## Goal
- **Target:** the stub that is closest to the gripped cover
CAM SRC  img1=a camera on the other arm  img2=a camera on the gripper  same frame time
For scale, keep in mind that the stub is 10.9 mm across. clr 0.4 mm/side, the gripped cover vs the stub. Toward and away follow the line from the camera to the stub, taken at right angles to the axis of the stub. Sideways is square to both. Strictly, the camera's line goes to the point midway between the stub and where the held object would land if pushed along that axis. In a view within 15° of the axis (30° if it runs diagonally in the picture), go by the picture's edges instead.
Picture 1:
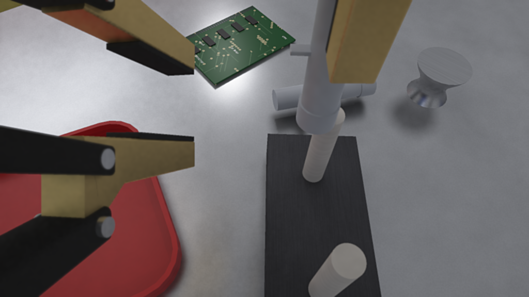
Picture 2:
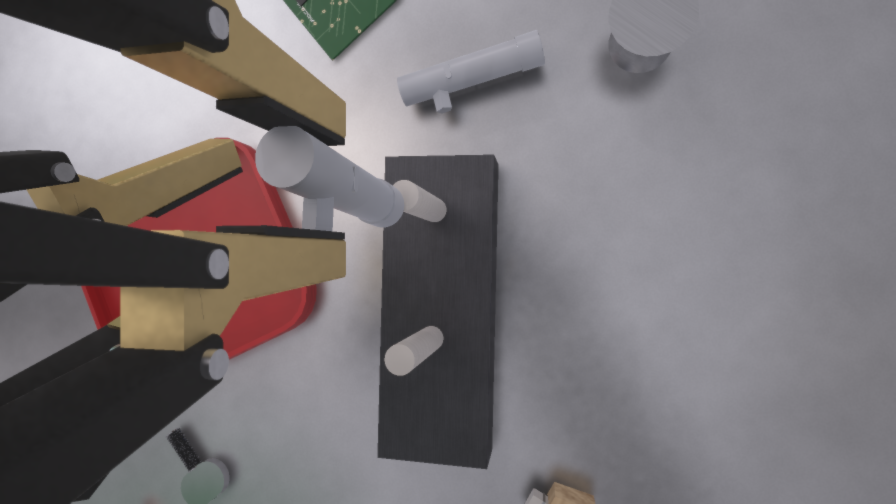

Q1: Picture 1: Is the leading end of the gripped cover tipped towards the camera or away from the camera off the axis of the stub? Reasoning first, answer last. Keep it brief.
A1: Leading end at [315, 119]
20 mm back along its center line: [324, 82]
If it were straight, that would be at [324, 84]
The difference has a component of 2.0 px away from the camera
At about 2.11 px/mm, that's 2.0 / 2.11 = 0.9 mm
Its tail end leans asin(0.9 / 20) = 3° that way, so its leading end points towards the camera
Answer: towards
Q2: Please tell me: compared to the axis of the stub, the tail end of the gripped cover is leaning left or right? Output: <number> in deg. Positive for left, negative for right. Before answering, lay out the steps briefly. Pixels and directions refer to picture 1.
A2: Leading end at [315, 119]
20 mm back along its center line: [324, 82]
If it were straight, that would be at [324, 84]
The difference has a component of 0.9 px left
At about 2.93 px/mm, that's 0.9 / 2.93 = 0.3 mm
Its tail end leans asin(0.3 / 20) = 1° that way, so its leading end points right
Answer: +1
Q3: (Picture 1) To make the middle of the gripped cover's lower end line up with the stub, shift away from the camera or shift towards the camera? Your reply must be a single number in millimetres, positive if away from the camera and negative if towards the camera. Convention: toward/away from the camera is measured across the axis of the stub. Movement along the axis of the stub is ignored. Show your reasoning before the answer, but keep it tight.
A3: Picture 1: leading end at [315, 119], stub at [331, 114]
Picture 2: leading end at [383, 205], stub at [403, 195]
Let g be the gap along the axis, d the offset away from picture 1's camera, and s the offset to the right in picture 1
s ≈ -5.6 mm
In picture 1 it looks -3.8 mm out along the axis: 0.65 g + 0.76 d + 0.02 s = -3.8
In picture 2 it looks 6.4 mm across the axis (down is positive): -0.99 d - 0.13 s = 6.4
Solving: g = 1.0 mm, d = -5.7 mm
Answer: +5.7
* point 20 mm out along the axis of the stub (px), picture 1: [343, 78]
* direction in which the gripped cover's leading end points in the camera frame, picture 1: [-0.03, 0.58, 0.82]
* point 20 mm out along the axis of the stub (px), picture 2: [385, 186]
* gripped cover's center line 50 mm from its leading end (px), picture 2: [320, 173]
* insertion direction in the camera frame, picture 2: [0.19, 0.02, 0.98]
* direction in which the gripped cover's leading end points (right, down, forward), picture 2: [0.19, 0.07, 0.98]
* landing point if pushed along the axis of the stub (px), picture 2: [384, 206]
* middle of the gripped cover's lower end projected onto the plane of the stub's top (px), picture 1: [315, 121]
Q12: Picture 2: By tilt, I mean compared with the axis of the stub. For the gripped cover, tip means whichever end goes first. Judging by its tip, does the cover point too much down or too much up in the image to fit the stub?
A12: down
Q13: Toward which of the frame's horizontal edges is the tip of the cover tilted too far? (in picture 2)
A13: Toward the bottom edge
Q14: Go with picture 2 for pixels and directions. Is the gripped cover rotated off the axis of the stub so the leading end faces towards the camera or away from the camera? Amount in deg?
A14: towards, 1 deg
